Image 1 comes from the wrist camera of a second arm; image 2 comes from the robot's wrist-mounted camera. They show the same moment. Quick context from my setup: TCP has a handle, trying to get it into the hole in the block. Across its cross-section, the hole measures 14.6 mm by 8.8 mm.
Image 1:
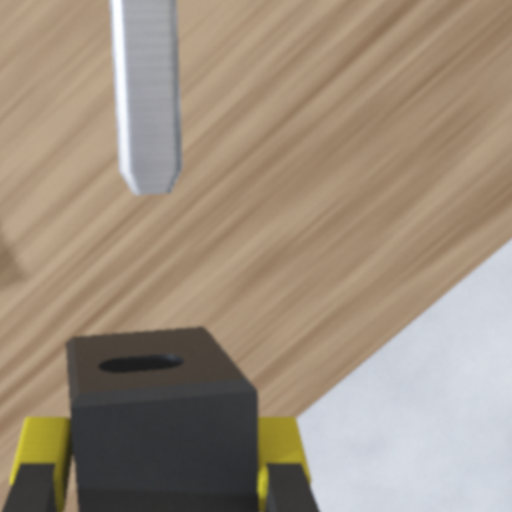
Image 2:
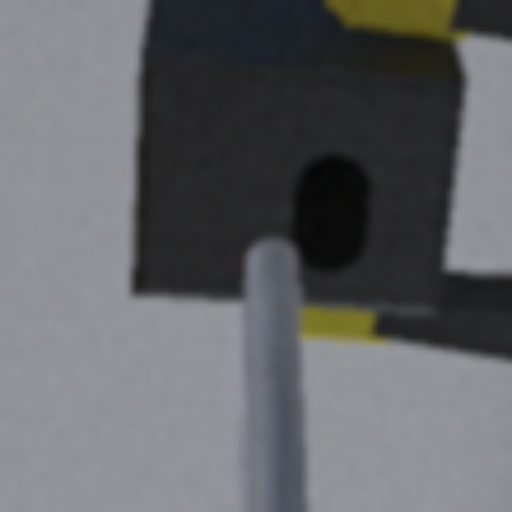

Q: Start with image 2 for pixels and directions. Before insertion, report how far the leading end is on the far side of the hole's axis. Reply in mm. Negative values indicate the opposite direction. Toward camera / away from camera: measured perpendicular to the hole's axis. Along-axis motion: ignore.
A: -5.1
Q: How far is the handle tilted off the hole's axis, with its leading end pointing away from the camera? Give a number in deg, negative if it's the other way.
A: 0.0
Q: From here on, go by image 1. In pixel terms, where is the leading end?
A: [152, 193]
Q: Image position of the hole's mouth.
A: [141, 363]
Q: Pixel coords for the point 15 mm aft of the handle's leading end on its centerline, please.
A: [148, 101]
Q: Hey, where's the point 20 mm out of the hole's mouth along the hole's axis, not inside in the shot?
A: [135, 246]
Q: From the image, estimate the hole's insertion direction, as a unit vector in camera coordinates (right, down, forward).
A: [0.04, 0.97, 0.26]
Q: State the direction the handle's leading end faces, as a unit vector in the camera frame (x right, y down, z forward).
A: [0.04, 0.97, 0.26]
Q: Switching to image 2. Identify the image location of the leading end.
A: [269, 273]
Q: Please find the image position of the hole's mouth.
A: [331, 214]
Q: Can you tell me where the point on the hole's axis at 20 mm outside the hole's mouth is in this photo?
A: [337, 285]
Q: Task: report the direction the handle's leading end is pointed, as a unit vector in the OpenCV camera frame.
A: [-0.03, -0.50, 0.87]
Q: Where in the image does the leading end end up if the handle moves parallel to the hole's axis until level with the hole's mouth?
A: [268, 175]
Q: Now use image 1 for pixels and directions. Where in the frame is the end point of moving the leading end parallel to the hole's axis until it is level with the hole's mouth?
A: [159, 349]
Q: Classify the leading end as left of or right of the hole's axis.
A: Right
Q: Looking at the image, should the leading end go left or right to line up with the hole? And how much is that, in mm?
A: Left, 3.3 mm
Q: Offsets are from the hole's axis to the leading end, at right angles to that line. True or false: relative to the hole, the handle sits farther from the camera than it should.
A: True
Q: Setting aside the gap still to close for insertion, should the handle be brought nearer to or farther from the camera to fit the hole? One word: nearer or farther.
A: nearer
